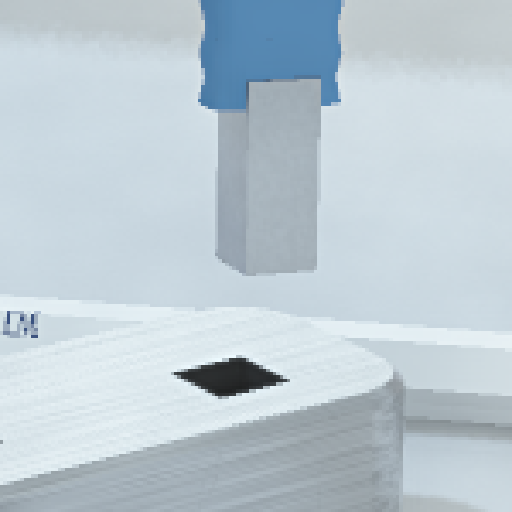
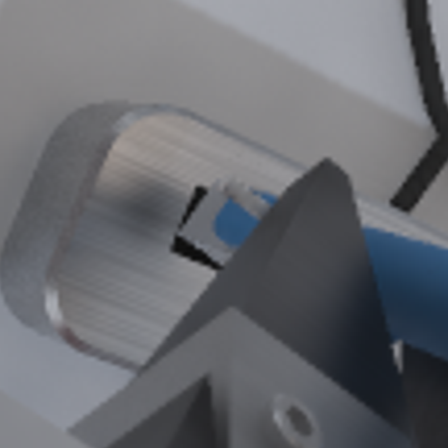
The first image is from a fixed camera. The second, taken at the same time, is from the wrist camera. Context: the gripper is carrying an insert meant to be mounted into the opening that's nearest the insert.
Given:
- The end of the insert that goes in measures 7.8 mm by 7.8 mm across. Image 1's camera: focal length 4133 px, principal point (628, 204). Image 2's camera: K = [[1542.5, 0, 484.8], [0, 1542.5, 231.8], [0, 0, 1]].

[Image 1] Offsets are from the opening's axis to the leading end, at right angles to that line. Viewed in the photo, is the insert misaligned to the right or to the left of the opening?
Right

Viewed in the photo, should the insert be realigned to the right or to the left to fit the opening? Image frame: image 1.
Left

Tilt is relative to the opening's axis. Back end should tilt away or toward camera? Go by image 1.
toward

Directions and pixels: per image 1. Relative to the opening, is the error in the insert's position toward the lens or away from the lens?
Away from the lens
